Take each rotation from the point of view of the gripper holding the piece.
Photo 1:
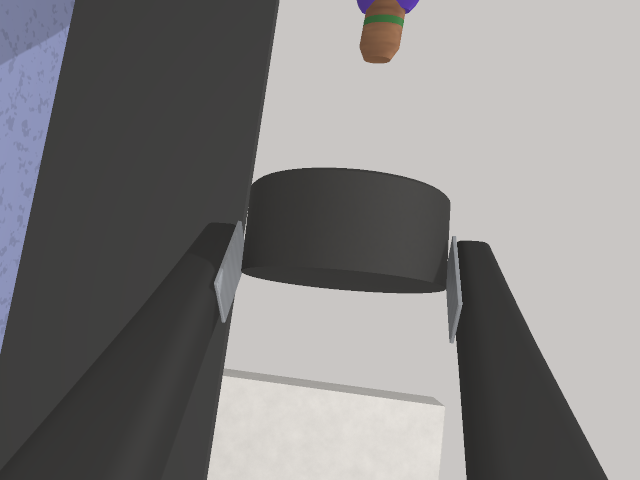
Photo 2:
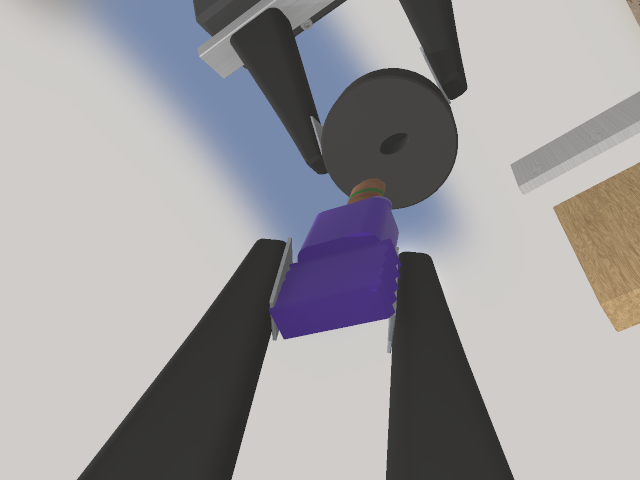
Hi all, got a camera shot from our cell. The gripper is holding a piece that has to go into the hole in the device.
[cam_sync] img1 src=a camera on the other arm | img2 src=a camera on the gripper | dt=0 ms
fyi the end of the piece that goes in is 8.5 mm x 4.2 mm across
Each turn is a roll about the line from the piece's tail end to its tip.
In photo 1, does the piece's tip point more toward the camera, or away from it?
Toward

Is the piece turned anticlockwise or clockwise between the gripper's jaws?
Anticlockwise
